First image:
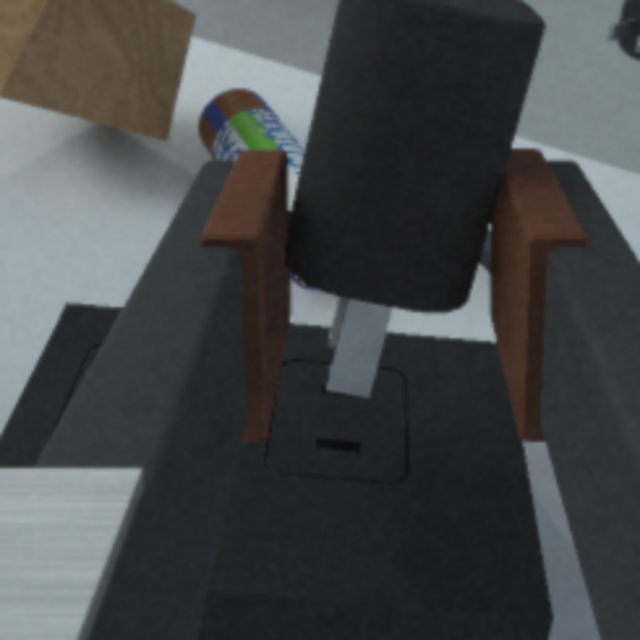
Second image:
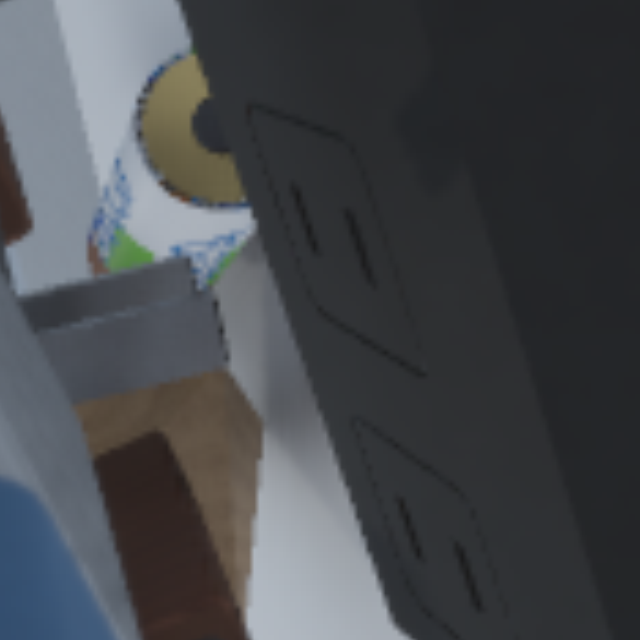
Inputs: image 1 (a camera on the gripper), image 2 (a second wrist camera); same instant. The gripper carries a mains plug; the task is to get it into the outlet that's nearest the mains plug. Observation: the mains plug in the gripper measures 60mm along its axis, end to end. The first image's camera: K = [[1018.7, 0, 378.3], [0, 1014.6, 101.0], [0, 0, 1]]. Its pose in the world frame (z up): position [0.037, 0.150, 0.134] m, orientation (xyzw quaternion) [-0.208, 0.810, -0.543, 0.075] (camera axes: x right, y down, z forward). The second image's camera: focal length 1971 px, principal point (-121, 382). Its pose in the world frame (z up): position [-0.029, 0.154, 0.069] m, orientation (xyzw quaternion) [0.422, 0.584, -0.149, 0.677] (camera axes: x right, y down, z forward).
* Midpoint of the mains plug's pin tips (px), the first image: (347, 370)
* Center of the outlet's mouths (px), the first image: (340, 417)
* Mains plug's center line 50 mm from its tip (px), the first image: (426, 56)
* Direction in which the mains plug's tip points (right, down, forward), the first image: [-0.23, 0.94, 0.25]
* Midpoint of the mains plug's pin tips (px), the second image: (209, 307)
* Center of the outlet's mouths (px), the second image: (331, 233)
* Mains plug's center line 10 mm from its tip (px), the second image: (93, 335)
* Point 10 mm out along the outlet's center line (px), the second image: (226, 279)
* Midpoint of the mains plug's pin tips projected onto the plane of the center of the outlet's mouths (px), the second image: (353, 244)
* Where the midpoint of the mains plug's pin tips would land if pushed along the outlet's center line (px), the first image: (339, 439)
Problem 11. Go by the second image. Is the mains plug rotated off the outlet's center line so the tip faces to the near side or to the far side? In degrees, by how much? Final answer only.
Near side, 6 degrees
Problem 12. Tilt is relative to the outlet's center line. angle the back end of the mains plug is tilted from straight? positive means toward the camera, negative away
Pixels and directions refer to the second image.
-6°
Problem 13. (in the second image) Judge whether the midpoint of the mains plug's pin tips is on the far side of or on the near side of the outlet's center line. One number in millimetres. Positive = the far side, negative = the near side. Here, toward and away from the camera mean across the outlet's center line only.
-5
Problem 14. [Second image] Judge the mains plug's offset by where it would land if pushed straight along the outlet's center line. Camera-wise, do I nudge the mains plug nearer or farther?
farther
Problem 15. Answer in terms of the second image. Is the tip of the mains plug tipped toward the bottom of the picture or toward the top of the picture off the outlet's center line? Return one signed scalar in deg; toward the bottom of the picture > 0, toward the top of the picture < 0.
10
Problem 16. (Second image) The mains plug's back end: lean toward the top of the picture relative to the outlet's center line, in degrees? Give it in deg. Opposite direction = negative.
10
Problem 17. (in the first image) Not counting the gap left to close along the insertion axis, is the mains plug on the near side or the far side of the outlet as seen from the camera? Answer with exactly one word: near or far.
near
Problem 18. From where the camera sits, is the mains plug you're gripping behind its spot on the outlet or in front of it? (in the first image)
In front
